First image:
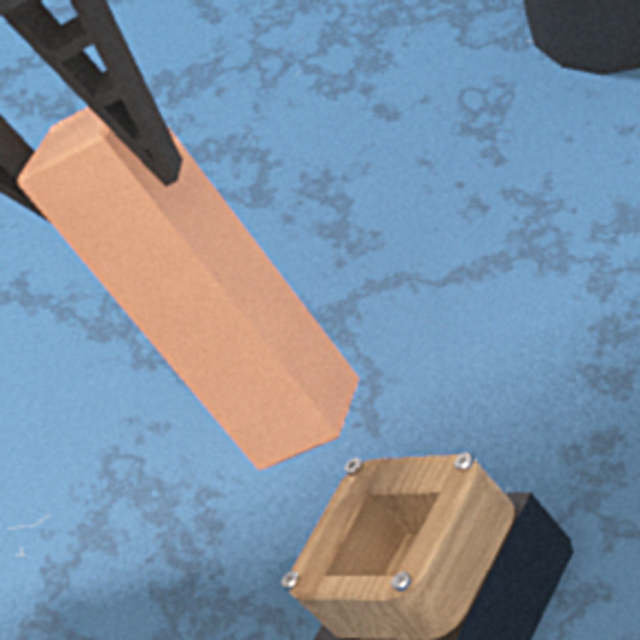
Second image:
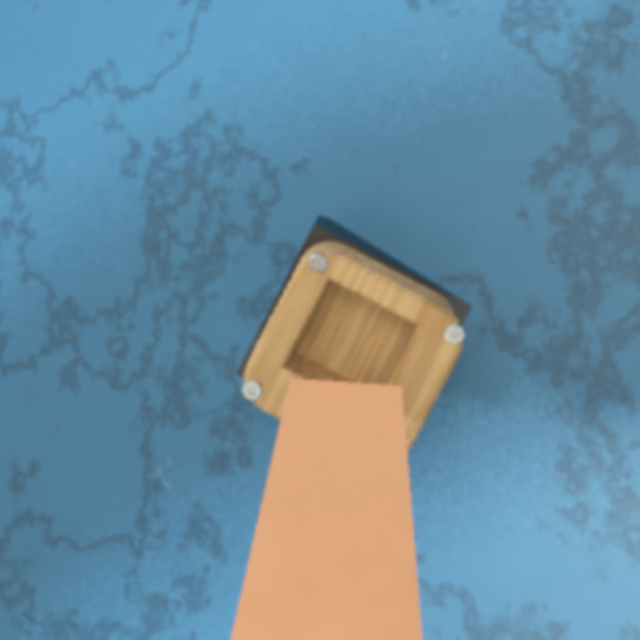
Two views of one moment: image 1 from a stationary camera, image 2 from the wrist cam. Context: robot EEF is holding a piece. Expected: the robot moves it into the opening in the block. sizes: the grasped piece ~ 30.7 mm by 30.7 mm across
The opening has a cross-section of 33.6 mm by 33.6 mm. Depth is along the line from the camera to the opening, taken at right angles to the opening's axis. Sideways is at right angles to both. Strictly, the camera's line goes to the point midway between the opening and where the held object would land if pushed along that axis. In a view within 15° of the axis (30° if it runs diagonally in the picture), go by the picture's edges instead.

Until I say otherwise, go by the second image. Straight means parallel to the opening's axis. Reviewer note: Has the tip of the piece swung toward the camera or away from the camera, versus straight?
The tip has swung 8° toward the camera.
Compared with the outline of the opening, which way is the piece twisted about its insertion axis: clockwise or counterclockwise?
It's twisted counterclockwise.
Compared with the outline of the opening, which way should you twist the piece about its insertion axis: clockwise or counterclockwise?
Twist it clockwise.
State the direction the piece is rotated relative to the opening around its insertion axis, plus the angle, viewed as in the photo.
counterclockwise, 23°
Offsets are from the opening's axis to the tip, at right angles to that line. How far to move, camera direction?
11.6 mm toward the camera.
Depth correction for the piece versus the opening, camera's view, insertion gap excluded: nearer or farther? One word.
nearer
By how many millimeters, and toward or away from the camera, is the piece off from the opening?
11.6 mm away from the camera.
